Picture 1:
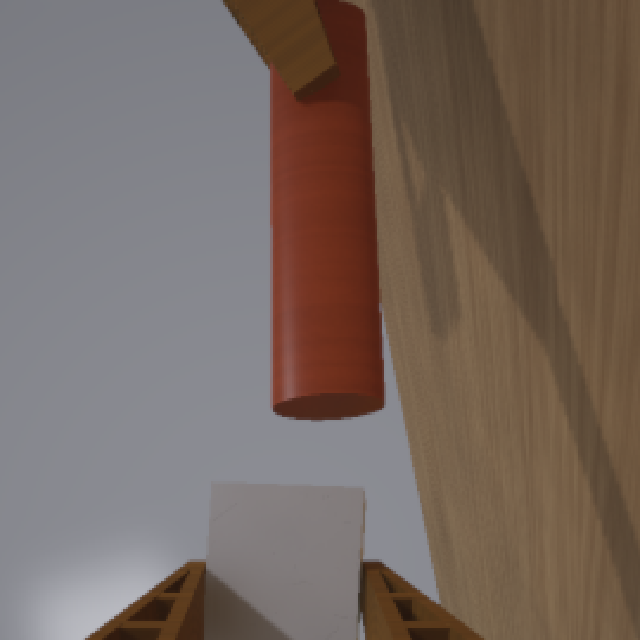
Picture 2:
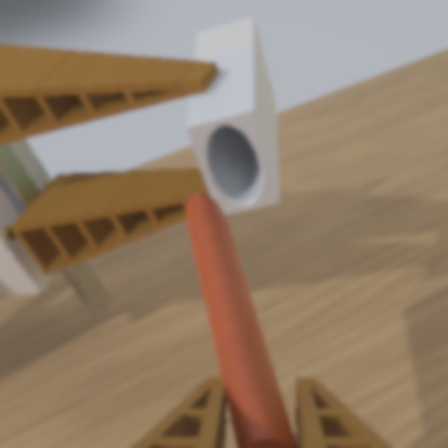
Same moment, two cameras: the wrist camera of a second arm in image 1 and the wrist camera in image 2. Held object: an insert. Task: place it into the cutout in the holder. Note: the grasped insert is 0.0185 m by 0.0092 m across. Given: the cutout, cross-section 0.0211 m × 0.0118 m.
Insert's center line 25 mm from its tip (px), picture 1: [324, 275]
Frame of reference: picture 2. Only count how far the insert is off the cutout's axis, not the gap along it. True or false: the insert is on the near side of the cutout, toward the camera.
False
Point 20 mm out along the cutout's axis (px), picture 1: [298, 378]
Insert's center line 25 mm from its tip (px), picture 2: [224, 284]
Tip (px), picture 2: [209, 227]
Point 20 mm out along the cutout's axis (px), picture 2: [232, 217]
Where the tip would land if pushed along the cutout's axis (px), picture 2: [211, 195]
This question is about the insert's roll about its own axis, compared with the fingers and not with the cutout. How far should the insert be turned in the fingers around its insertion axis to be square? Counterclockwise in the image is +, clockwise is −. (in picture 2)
-17°
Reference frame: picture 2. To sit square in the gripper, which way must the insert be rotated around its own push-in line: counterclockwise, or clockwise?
It must be rotated clockwise, by 17 degrees.
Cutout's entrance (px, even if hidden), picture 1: [292, 492]
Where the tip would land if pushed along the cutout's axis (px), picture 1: [324, 486]
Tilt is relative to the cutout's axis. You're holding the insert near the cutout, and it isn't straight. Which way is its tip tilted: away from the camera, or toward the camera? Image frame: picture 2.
away
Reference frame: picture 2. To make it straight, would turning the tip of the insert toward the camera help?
Yes
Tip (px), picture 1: [328, 407]
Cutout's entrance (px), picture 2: [234, 166]
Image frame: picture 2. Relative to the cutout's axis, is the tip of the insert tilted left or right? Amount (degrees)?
9° left
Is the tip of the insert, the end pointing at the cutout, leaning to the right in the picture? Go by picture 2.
No
